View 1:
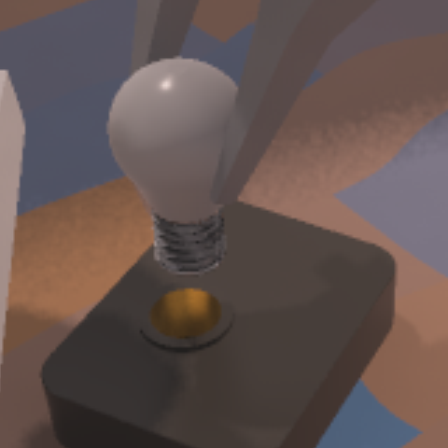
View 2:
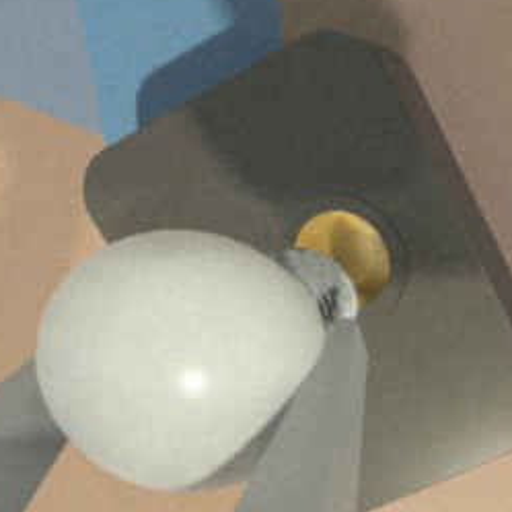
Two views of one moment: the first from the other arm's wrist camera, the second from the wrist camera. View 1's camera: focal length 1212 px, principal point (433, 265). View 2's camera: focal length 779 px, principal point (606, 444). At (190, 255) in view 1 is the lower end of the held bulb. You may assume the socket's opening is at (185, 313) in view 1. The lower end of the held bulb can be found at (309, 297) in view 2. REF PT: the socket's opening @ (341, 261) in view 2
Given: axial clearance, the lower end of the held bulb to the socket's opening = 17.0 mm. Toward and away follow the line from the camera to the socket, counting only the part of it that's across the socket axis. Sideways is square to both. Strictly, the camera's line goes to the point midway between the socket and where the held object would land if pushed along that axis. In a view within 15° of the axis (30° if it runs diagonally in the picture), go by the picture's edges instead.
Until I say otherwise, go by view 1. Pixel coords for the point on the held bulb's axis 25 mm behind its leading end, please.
(184, 171)

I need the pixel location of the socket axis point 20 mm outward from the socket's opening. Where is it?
(179, 253)

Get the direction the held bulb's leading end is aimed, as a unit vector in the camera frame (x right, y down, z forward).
[-0.07, 0.76, 0.64]

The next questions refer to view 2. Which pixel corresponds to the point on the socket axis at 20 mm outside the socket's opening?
(295, 279)

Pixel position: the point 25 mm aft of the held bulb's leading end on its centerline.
(239, 338)

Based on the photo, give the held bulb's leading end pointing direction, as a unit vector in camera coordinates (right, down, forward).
[0.04, -0.39, 0.92]

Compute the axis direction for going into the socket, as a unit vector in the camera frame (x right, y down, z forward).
[0.05, -0.36, 0.93]

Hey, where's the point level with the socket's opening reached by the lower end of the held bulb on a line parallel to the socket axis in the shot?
(346, 280)

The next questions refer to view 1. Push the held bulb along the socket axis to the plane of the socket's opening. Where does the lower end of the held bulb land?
(196, 305)

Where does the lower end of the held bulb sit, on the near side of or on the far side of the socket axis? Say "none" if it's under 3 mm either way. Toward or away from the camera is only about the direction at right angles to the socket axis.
none

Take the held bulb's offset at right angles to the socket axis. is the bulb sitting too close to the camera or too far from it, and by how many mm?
too far from the camera, 2 mm

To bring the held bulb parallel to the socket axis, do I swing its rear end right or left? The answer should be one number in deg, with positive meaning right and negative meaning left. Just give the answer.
-1

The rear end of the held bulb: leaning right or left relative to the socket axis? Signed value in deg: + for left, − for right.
-1

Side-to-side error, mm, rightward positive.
3 mm

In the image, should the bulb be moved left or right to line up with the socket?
Left

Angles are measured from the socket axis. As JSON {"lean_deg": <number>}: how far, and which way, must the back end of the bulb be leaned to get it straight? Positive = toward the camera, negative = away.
{"lean_deg": 2}

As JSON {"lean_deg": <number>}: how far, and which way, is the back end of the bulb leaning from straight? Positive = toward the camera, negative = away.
{"lean_deg": -2}
